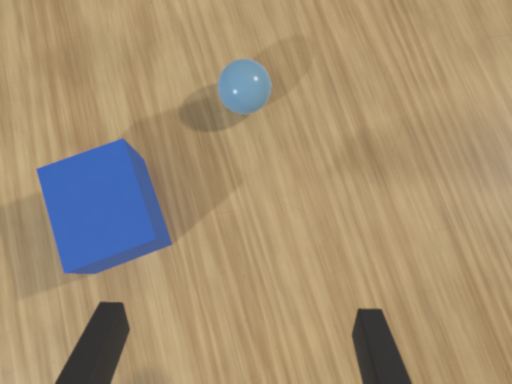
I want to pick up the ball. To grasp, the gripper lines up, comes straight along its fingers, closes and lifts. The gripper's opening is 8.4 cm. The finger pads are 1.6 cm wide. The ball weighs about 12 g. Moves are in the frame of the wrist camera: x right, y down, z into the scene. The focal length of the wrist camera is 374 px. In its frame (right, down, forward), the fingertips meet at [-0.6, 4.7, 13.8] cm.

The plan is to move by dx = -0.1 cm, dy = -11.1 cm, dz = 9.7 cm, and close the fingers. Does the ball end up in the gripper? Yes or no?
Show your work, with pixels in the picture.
Open fingertips: [179, 88] and [312, 91]
Their height above the table: 1.5 cm
Way in: clear.
The fingers overlap it by 1.7 cm from their tips.
Width at the pads: 3.2 cm
Once gripped, the pads press on it head-on.
Weight: about 12 g
Center of mass: [244, 86]
The pads can hold that.
Answer: Yes

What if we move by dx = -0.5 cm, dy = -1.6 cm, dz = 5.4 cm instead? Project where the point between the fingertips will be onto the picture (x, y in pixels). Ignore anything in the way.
[234, 252]

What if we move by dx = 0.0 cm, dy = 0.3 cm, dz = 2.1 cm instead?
[242, 309]

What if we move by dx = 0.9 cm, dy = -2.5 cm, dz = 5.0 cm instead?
[262, 235]

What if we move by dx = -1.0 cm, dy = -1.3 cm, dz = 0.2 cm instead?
[214, 283]
